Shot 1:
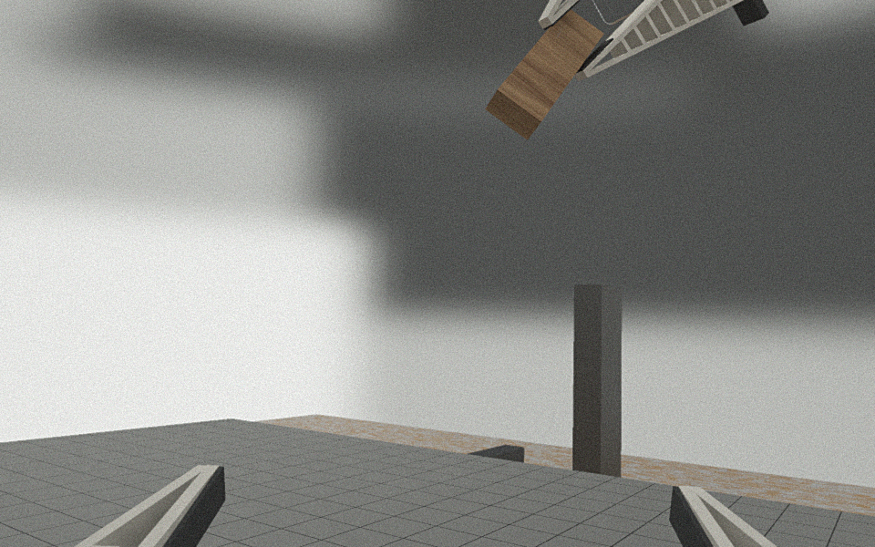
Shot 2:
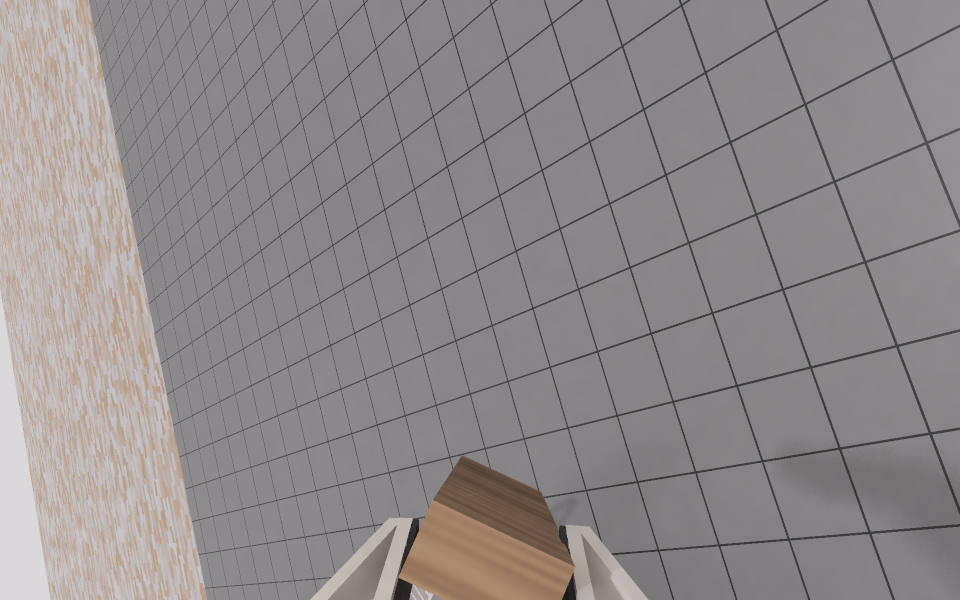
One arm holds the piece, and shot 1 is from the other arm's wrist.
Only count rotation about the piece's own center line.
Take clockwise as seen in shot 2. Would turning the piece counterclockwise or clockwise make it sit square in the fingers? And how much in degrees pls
22 degrees counterclockwise
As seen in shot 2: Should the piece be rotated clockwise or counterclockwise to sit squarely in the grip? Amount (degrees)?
22 degrees counterclockwise
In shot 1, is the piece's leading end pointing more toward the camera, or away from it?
Toward
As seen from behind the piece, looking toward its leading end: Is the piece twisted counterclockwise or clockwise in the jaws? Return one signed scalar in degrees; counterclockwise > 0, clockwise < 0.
-22
